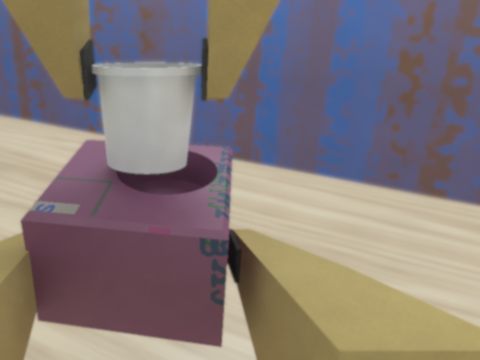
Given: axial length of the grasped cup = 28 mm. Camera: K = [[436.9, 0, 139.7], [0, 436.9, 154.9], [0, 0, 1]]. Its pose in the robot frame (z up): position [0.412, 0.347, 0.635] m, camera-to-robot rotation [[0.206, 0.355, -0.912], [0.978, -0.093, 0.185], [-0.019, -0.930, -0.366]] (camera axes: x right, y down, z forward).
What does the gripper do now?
Tilt the grasped cup's tail end 10.6° toward the viewer, pivoting on its leading end. Shift the grasped cup 5.8 mm to the right. Then slide it straight in.
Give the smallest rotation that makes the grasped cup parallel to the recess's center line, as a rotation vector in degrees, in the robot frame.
[4, 10, 0]
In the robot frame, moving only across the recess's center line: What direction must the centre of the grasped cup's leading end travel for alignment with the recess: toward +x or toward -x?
+x
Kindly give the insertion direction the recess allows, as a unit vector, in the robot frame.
[-0.06, 0.03, -1.00]
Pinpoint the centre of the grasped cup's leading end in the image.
(146, 162)
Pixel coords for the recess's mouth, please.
(166, 169)
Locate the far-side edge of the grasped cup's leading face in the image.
(147, 152)
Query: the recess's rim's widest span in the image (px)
101 px
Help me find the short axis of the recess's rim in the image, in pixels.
46 px
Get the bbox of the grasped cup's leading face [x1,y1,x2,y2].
[107, 152, 186, 173]
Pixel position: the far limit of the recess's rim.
(165, 148)
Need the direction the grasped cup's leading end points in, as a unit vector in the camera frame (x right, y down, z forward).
[0.00, 0.97, 0.25]
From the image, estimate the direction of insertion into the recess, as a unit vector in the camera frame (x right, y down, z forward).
[0.03, 0.91, 0.42]
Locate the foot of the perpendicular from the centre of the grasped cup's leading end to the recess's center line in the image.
(166, 162)
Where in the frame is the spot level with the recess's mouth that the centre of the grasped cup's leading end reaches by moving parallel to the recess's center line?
(147, 169)
